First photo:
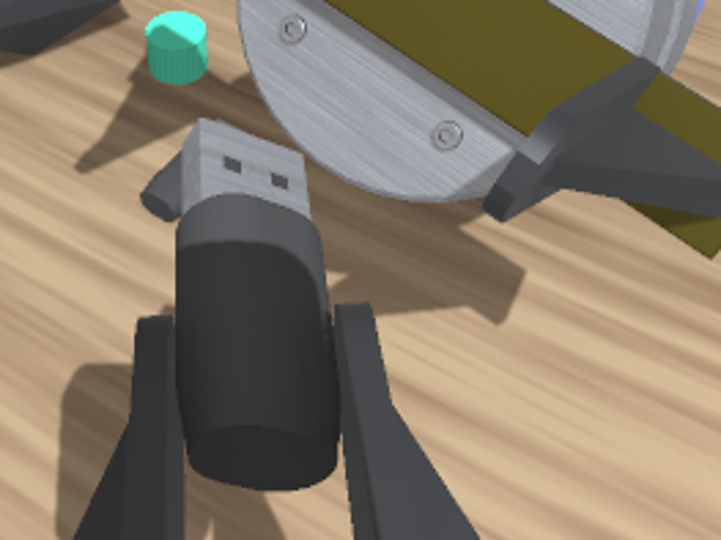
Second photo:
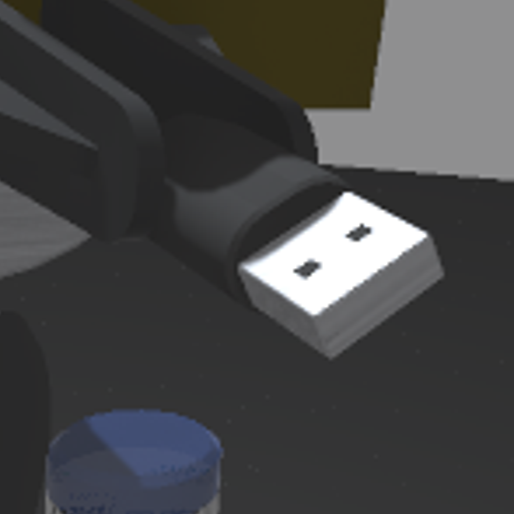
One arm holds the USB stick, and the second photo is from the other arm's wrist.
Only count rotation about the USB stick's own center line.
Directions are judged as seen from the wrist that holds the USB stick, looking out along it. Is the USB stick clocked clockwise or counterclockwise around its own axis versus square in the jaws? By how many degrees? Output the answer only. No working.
Clockwise, 31°
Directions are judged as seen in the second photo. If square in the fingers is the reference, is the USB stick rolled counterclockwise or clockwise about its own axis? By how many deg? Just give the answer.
Counterclockwise, 31°
